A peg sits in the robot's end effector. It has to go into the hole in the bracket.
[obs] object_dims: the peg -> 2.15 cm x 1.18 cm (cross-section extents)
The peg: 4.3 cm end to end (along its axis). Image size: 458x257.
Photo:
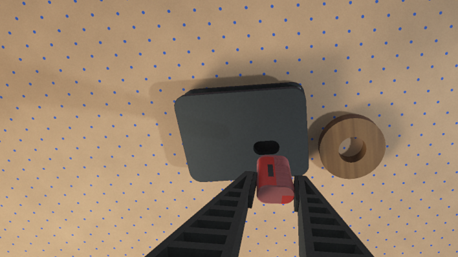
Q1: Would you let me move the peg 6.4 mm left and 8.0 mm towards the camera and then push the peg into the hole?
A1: No. That move goes the wrong way. Tilt the peg's tail end 4.9° left, pivoting on its tip. Turn it 9.2° counterclockwise, as seen from its tail end. Move the peg 6.4 mm left and 8.0 mm away from the camera. Then slide it straight in.
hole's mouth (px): (266,147)
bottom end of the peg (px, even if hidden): (272,162)
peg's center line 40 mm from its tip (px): (275,192)
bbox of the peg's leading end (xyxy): [258, 155, 287, 169]
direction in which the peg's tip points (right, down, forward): [-0.08, -0.42, 0.90]
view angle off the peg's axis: 24.8°
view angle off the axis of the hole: 22.5°
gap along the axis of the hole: 44.2 mm
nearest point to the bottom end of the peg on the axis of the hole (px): (262,171)
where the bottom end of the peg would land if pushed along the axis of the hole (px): (275,139)
